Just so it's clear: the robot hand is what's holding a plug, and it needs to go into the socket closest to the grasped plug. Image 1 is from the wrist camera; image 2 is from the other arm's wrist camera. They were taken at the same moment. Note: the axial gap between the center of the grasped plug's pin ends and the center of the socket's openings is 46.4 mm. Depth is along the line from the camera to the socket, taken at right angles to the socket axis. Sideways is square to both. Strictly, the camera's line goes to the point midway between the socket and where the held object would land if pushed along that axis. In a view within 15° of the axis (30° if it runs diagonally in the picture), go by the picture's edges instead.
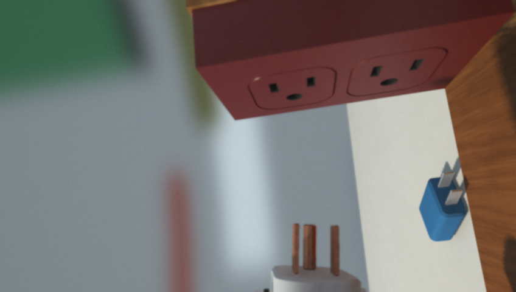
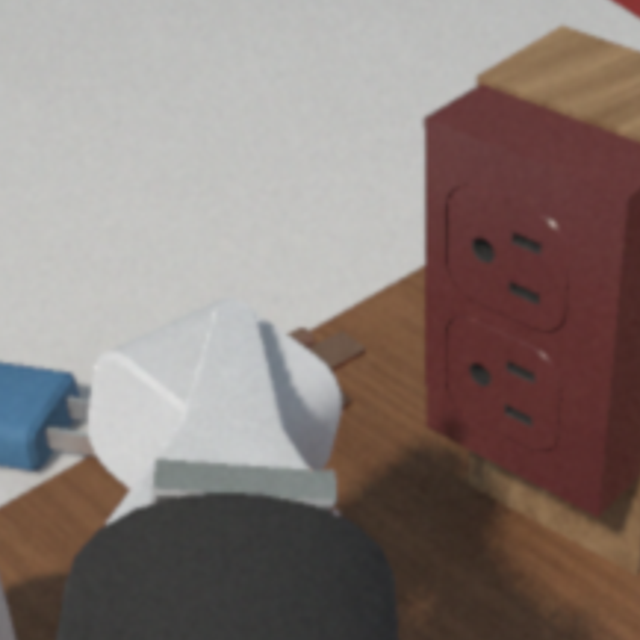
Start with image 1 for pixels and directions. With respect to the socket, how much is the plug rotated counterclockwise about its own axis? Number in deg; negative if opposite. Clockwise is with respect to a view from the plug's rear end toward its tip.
-10
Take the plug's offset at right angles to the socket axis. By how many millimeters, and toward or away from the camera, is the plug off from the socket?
8.0 mm away from the camera.
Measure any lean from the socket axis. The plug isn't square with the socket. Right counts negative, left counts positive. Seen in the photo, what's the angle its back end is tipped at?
8°
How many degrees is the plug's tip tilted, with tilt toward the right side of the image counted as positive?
8°
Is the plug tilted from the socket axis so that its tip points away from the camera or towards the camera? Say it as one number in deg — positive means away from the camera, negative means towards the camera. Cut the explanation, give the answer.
0
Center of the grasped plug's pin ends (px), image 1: (312, 224)
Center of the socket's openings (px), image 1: (293, 90)
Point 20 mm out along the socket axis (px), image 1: (300, 145)
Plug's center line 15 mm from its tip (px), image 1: (312, 270)
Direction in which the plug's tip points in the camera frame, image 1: [0.04, -0.97, 0.22]
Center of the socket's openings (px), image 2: (505, 259)
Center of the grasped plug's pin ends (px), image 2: (328, 353)
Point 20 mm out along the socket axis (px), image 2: (446, 303)
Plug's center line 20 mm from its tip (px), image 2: (254, 393)
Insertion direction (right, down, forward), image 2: [0.60, -0.46, 0.66]
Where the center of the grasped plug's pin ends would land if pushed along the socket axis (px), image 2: (475, 247)
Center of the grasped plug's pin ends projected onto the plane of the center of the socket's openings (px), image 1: (295, 99)
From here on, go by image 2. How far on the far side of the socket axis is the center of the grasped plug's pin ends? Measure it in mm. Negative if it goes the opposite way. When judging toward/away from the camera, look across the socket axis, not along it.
5.4
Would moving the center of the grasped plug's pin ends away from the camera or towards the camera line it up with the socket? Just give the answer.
Towards
